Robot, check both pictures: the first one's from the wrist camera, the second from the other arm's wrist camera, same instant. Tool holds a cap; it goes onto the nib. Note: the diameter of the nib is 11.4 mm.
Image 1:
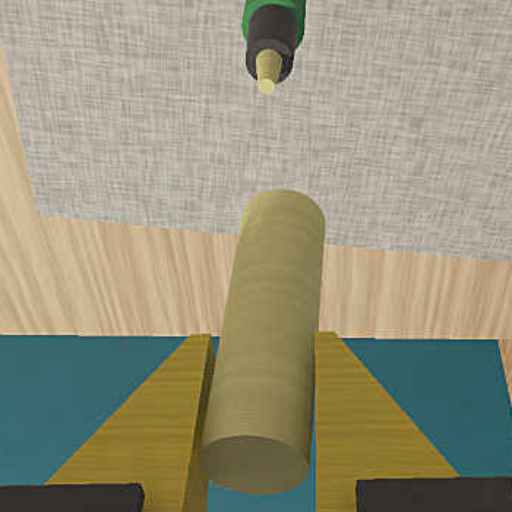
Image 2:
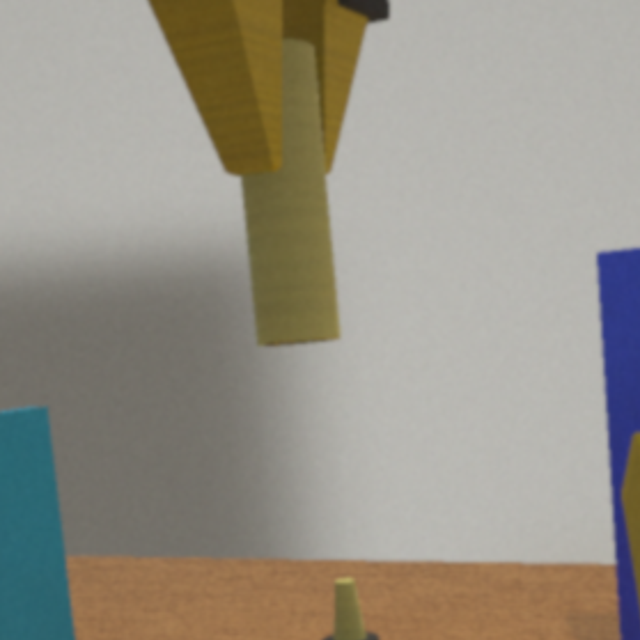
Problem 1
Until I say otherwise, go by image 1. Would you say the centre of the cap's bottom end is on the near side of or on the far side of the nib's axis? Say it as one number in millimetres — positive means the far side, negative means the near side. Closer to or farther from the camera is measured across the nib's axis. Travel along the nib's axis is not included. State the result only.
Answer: +1.0
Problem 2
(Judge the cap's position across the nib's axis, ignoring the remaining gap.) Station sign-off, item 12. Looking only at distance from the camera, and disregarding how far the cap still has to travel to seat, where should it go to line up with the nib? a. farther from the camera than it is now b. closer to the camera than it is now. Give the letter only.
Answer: b
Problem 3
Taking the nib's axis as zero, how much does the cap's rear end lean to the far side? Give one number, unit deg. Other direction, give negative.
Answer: +2
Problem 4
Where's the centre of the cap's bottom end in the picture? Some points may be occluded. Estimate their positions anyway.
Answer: [283, 222]
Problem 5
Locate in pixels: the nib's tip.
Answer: [266, 86]
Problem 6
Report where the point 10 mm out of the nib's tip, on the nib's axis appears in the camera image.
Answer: [263, 112]
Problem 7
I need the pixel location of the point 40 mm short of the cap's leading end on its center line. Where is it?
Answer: [259, 416]
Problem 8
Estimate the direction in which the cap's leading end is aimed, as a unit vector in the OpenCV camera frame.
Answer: [0.06, -0.76, 0.65]
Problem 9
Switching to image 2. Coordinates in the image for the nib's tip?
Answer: [344, 580]
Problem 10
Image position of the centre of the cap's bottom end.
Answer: [299, 342]
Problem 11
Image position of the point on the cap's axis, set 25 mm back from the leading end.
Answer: [284, 191]
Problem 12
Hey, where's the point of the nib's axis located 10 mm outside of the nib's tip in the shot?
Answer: [339, 524]
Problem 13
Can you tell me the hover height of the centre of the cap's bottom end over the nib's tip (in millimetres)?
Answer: 42.0 mm
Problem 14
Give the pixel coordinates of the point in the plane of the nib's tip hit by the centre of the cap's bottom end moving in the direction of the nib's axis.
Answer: [322, 587]
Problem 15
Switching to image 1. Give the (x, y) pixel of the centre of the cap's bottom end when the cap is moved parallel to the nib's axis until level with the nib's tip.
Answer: [292, 94]
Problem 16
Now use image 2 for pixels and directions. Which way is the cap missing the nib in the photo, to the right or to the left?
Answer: It's missing it to the left.
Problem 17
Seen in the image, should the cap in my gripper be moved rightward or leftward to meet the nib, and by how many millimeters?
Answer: Rightward, 4.0 mm
